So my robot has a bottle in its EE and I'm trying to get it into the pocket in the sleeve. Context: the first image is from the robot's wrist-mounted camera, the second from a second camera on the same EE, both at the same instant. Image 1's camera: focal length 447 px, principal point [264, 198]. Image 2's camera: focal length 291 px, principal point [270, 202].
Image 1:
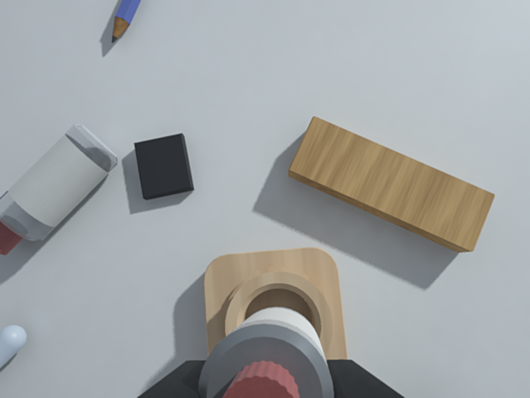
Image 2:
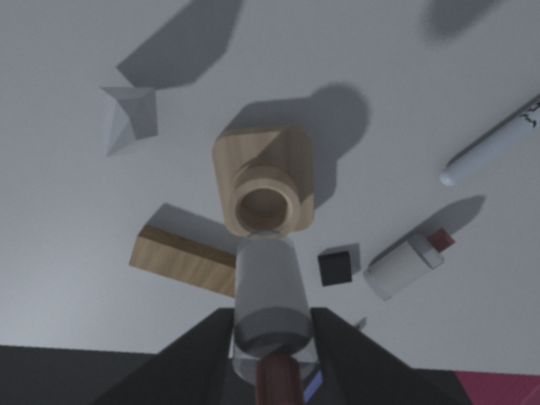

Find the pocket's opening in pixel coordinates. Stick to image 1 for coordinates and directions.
[278, 326]
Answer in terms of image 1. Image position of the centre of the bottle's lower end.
[277, 350]
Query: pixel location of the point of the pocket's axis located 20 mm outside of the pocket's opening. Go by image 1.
[279, 333]
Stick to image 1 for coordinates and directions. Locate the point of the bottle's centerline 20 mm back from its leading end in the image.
[273, 364]
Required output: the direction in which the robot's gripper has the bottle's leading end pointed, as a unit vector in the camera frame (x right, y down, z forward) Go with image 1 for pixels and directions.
[0.07, 0.17, 0.98]
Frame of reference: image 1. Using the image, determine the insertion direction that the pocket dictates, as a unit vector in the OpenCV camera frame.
[0.02, 0.16, 0.99]
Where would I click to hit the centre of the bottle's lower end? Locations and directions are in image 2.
[265, 250]
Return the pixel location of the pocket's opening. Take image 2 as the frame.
[264, 212]
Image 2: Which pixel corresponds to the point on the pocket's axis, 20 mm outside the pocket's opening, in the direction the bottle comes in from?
[264, 233]
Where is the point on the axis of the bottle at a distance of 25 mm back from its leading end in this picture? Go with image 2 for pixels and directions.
[270, 297]
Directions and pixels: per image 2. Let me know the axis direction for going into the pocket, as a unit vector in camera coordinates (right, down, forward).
[-0.02, -0.48, 0.88]
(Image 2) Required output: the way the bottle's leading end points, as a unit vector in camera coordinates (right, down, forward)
[-0.07, -0.49, 0.87]
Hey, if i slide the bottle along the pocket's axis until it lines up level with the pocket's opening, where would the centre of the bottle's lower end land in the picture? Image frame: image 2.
[265, 208]
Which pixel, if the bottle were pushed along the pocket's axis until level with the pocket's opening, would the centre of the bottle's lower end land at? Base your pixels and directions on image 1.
[276, 332]
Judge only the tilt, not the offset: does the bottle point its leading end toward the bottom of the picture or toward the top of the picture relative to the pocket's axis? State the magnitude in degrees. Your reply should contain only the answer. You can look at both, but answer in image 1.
1° down
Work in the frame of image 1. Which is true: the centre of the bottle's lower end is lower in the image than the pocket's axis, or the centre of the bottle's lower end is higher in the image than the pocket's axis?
lower
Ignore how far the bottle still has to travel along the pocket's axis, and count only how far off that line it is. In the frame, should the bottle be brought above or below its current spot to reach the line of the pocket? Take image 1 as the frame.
Above
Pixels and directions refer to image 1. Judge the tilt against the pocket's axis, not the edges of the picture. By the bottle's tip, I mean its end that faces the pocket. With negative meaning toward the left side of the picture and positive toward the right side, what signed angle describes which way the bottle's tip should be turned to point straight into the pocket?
-3°
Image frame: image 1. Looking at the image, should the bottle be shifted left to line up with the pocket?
No
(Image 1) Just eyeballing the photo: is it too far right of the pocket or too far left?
It's too far left.
